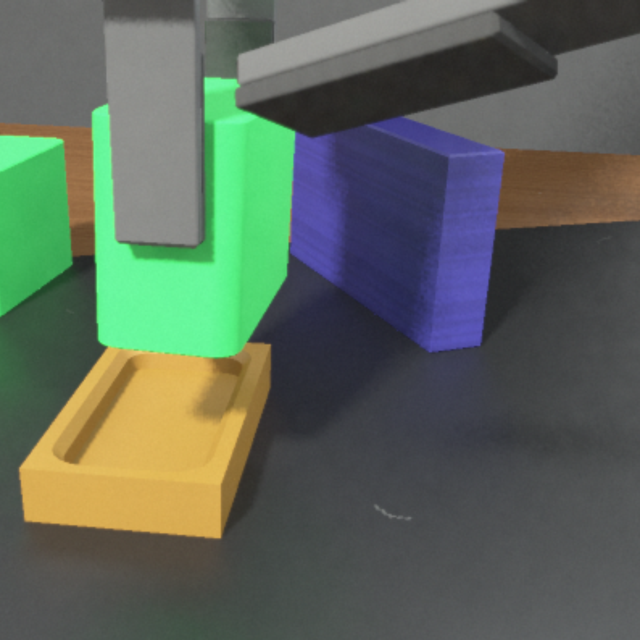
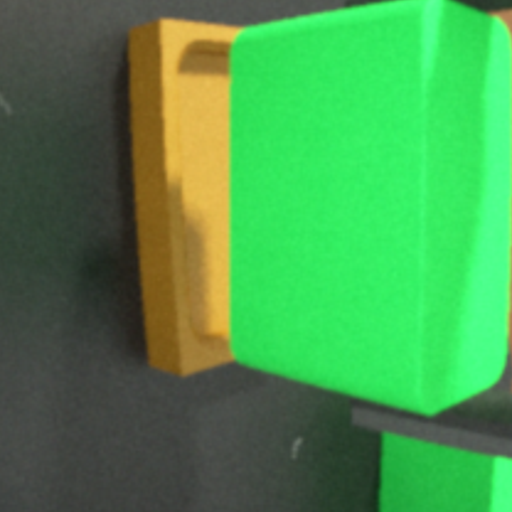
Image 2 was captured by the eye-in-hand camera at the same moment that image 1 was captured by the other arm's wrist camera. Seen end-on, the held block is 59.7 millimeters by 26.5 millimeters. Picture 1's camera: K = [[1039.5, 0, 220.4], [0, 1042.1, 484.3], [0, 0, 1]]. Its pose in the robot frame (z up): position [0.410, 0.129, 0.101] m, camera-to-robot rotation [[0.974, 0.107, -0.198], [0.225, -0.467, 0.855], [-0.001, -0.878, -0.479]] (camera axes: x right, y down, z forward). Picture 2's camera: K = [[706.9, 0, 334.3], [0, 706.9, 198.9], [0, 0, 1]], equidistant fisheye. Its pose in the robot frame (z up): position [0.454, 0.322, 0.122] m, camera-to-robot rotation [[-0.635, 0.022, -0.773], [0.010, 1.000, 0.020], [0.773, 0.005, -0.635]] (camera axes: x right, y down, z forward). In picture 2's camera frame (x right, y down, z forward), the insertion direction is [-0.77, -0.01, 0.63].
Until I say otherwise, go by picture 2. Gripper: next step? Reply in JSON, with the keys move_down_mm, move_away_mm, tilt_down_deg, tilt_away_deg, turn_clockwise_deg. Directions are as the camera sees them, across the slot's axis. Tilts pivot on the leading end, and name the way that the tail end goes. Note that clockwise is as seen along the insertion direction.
{"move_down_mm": -0.8, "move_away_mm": 9.0, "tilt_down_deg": -2, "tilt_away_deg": 1, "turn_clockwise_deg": -3}
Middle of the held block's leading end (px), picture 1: (201, 304)
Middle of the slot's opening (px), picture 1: (161, 398)
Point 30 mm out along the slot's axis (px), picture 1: (156, 259)
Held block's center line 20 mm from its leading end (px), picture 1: (203, 204)
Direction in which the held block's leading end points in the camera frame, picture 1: [-0.03, 0.89, 0.46]
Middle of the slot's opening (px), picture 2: (239, 192)
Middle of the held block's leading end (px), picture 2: (282, 197)
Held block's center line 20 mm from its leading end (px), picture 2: (368, 201)
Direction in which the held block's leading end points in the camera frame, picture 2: [-0.76, -0.04, 0.65]
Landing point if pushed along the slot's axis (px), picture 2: (207, 196)
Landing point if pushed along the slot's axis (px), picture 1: (202, 401)

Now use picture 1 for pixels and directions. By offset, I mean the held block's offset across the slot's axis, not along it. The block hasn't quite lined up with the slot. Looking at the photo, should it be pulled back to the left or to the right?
It should be pulled back to the left.
